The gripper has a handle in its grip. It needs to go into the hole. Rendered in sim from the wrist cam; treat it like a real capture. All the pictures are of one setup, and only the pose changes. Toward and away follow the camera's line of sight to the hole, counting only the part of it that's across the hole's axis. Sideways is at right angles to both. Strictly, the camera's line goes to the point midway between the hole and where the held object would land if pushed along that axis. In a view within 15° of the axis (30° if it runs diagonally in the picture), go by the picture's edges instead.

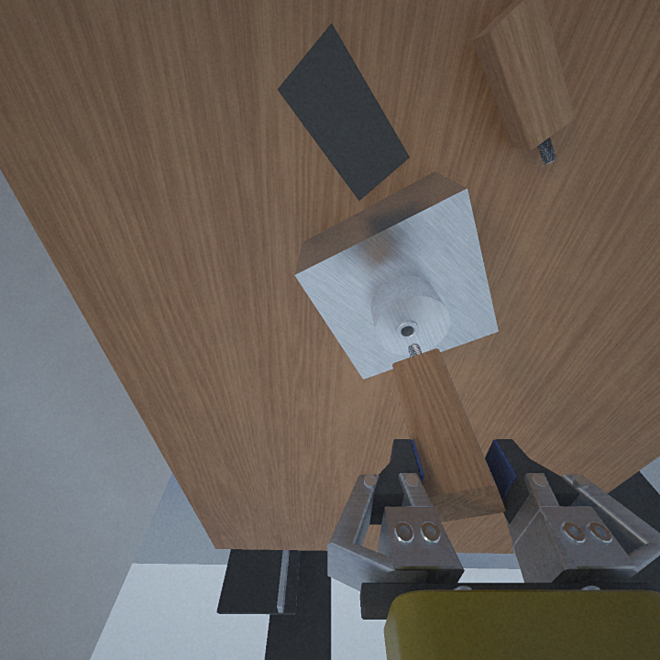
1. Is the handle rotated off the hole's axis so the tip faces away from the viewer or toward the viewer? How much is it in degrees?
0 degrees

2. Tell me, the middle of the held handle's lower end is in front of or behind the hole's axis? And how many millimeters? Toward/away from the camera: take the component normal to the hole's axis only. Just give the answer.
3.6 mm behind
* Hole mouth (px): (407, 331)

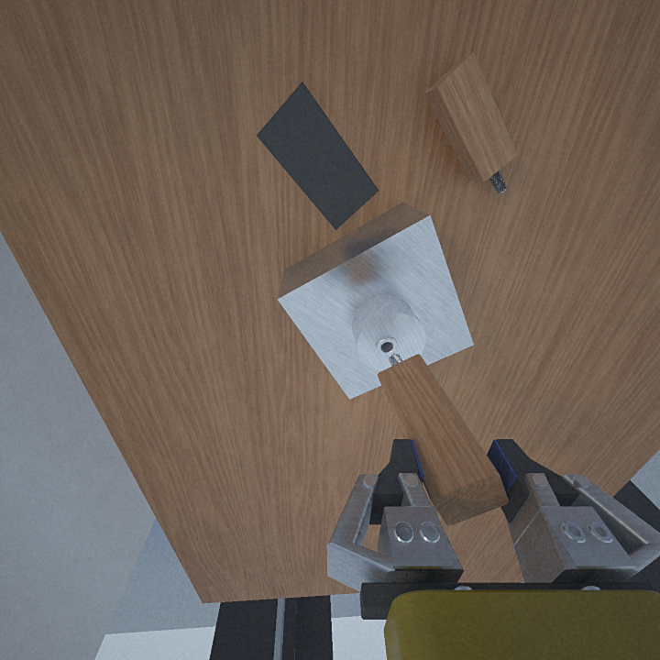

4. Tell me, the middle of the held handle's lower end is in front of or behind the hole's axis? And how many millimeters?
1.3 mm in front
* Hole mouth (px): (387, 347)

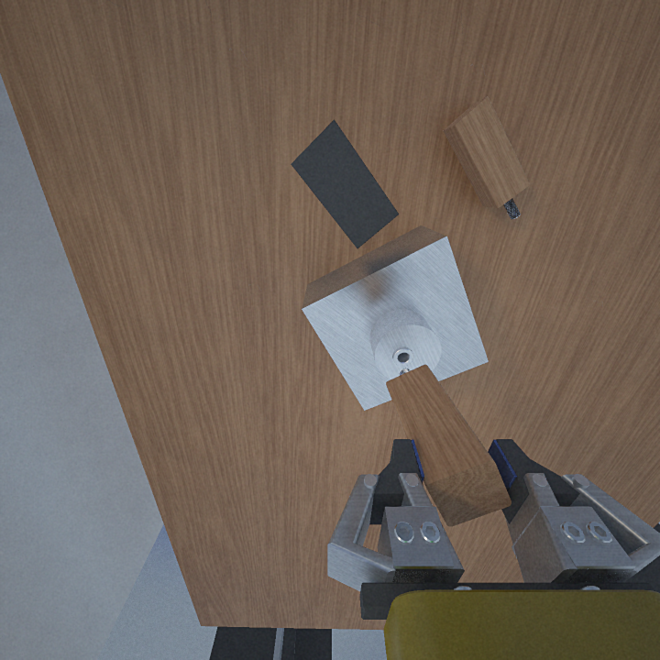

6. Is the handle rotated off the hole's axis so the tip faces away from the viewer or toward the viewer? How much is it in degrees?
5 degrees away

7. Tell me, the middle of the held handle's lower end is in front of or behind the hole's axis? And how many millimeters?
1.7 mm in front
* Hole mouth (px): (403, 358)

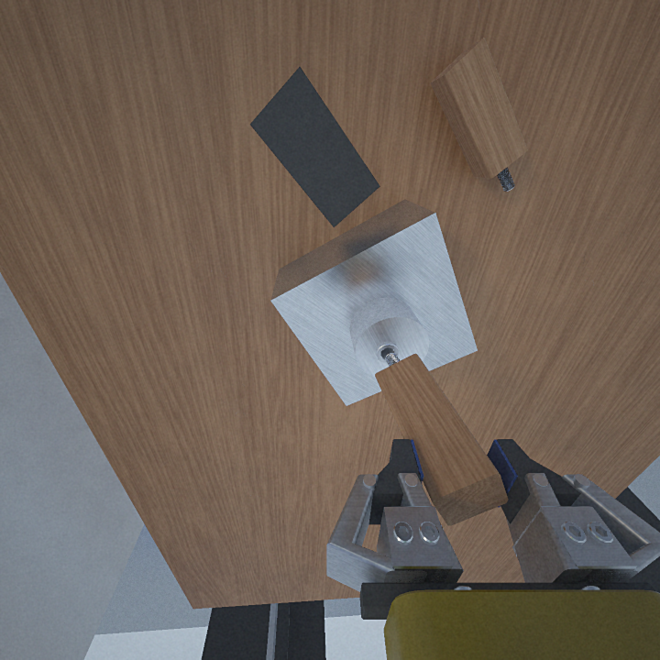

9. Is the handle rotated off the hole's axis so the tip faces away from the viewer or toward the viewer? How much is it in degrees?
2 degrees toward

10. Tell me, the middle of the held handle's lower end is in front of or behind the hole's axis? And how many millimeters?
2.0 mm behind
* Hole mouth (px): (387, 353)

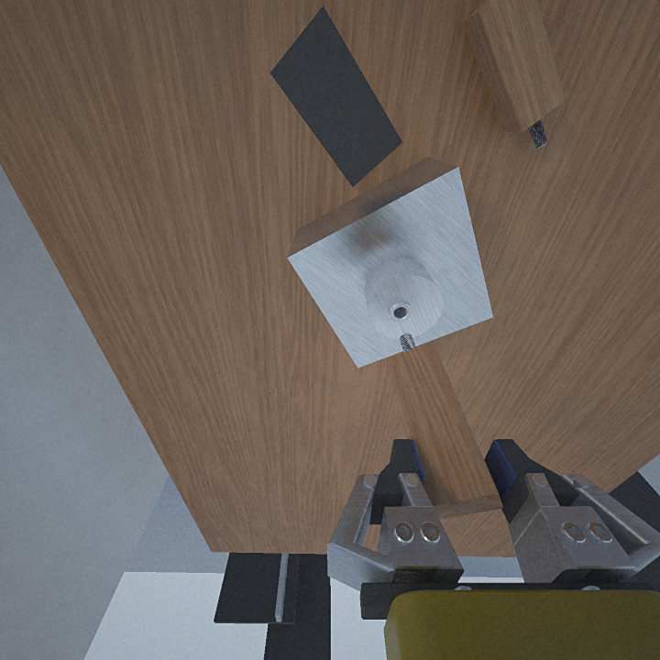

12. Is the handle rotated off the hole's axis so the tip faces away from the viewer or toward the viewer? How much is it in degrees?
10 degrees toward

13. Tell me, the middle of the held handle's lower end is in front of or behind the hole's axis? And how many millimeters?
4.7 mm behind
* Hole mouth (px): (400, 313)

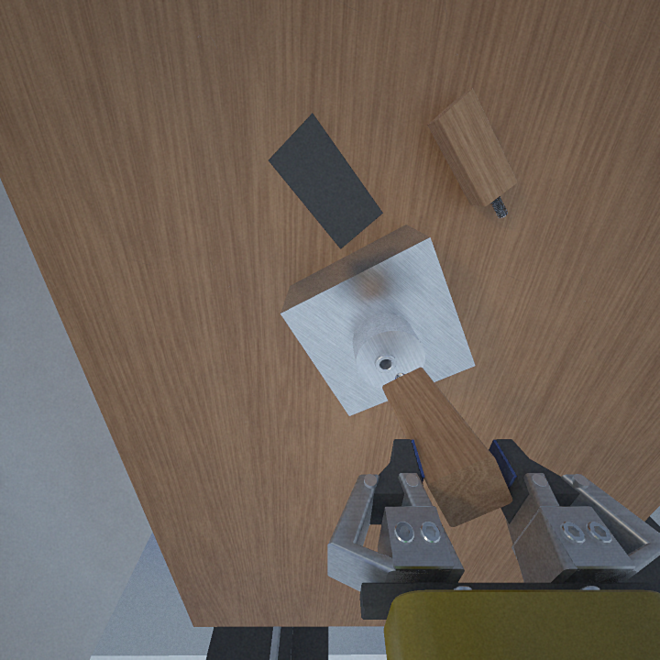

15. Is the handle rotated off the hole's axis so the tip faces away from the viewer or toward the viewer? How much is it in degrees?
8 degrees away

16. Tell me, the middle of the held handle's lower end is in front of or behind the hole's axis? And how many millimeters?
5.9 mm behind
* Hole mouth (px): (385, 364)

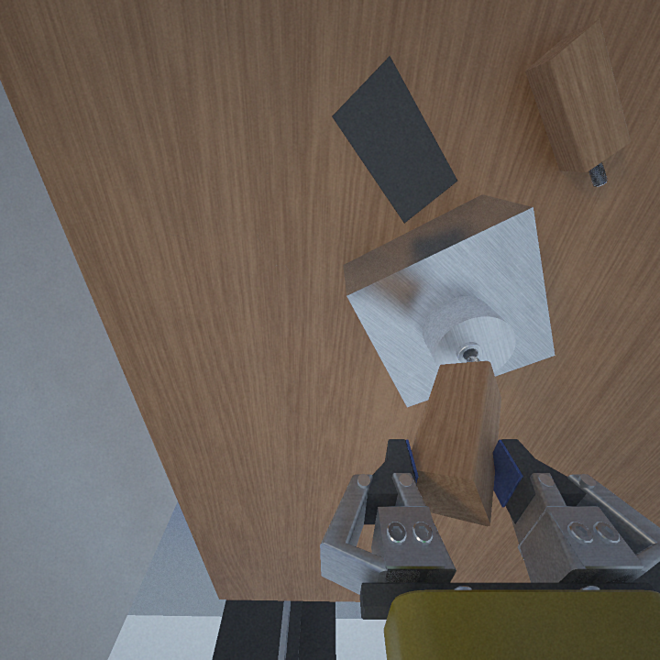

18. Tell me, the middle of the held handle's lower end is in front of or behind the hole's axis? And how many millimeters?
2.9 mm behind
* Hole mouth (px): (470, 354)

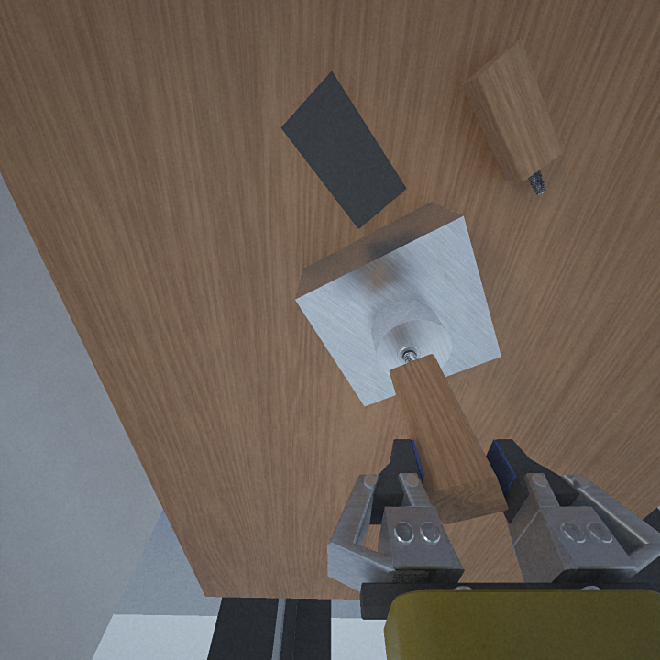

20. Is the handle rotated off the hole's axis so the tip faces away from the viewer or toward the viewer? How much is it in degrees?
0 degrees

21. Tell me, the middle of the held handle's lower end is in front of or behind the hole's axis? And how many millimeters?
0.0 mm
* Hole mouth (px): (409, 356)
